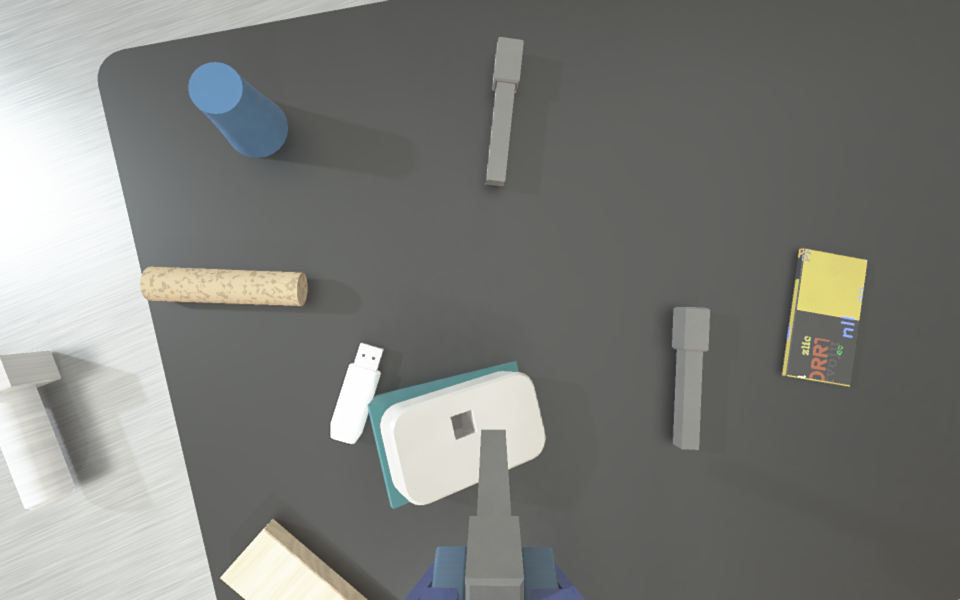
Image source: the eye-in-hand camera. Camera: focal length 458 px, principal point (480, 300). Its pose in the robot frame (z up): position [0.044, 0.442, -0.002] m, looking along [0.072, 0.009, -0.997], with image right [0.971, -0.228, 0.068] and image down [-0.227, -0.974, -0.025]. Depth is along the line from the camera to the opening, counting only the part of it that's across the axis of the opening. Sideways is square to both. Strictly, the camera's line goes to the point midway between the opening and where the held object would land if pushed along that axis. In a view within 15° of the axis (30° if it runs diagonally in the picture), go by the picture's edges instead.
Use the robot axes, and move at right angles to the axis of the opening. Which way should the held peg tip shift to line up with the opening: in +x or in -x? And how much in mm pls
3.4 mm +x
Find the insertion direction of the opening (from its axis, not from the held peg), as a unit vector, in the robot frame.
[-0.38, 0.00, -0.93]
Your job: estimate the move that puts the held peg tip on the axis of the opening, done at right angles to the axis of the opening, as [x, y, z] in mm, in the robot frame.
[3.4, -0.1, -1.4]
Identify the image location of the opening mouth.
(463, 424)
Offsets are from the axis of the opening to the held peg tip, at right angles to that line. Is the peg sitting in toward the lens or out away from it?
in
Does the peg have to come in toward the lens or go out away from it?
out
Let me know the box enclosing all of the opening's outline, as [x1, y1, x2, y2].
[450, 409, 476, 440]
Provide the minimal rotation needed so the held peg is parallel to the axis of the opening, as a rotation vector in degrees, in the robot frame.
[-11, 30, 4]
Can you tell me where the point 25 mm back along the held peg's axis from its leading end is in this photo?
(493, 477)
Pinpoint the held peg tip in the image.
(493, 440)
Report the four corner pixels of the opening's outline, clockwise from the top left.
(450, 417), (471, 409), (476, 432), (456, 440)
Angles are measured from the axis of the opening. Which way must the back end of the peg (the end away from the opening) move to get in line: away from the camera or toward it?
Away from the camera
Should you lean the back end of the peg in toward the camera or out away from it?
away
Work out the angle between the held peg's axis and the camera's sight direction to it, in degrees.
28.5
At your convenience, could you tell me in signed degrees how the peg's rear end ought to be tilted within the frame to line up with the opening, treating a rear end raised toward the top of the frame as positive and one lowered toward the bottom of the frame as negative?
+26.5°
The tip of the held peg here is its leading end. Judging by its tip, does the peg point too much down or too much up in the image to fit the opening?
up
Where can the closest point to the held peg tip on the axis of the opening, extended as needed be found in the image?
(501, 437)
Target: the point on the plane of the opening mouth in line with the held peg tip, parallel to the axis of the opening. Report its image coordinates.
(456, 427)
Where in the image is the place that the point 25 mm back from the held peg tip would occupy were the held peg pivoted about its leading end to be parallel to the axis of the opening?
(527, 452)
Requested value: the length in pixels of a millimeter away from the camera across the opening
2.0
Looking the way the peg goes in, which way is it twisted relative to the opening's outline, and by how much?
Clockwise, 9.9°
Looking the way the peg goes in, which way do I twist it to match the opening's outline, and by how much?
Counterclockwise, 9.9°
